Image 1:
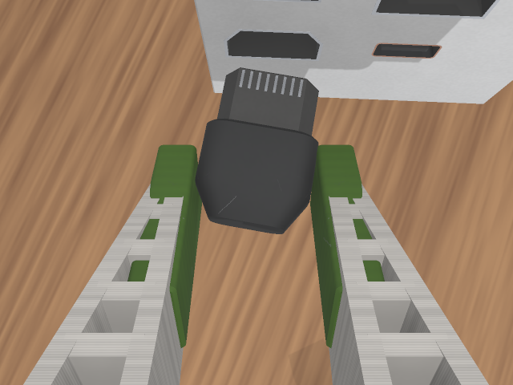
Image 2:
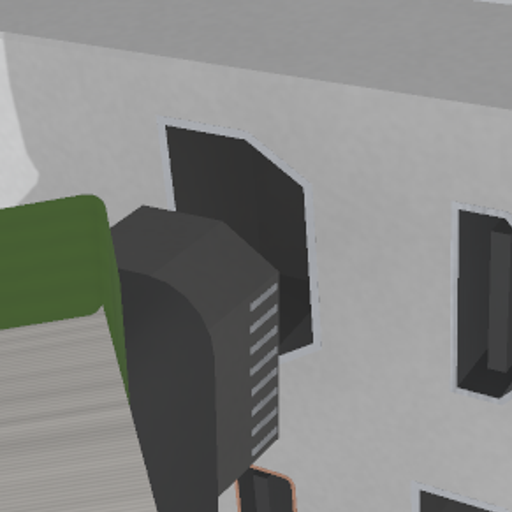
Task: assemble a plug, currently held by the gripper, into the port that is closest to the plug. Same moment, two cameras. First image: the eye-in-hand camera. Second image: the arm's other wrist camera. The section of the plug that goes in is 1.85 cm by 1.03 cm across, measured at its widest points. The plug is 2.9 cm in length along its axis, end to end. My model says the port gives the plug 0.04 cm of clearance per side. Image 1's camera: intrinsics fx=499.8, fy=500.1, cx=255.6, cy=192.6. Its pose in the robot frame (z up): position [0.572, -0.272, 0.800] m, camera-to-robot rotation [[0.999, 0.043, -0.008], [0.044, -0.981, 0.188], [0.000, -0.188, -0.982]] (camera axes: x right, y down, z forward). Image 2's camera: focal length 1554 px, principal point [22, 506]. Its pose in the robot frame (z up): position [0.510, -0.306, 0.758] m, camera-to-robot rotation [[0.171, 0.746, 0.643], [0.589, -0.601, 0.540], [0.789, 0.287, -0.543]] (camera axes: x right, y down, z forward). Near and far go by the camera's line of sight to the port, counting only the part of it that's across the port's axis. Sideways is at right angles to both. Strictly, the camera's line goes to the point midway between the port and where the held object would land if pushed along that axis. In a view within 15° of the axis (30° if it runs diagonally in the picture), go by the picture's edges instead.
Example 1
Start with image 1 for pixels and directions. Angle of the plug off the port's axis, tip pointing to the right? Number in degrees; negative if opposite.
8
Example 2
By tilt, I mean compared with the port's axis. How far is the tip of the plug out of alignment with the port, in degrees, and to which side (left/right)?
8 degrees, right
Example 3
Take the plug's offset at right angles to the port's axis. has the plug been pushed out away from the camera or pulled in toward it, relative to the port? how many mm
pulled in toward the camera, 3.7 mm
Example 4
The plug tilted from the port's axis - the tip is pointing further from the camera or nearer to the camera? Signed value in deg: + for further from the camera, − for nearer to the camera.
2
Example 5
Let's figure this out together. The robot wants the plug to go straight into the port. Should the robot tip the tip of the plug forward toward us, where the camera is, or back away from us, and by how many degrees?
Forward toward us, 2 degrees.
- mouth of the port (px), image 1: [273, 45]
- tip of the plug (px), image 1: [272, 84]
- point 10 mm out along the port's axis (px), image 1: [271, 90]
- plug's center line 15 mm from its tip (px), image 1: [259, 155]
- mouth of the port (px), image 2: [242, 252]
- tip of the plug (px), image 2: [213, 339]
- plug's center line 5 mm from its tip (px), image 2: [176, 371]
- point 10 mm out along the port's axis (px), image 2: [170, 325]
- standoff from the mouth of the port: 10.2 mm
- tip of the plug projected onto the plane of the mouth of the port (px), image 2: [286, 264]
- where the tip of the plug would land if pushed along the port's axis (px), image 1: [274, 36]
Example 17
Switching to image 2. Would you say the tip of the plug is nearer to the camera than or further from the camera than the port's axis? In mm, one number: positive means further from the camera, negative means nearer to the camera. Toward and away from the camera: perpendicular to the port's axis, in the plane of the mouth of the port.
-2.3
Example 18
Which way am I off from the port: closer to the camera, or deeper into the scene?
Closer to the camera.
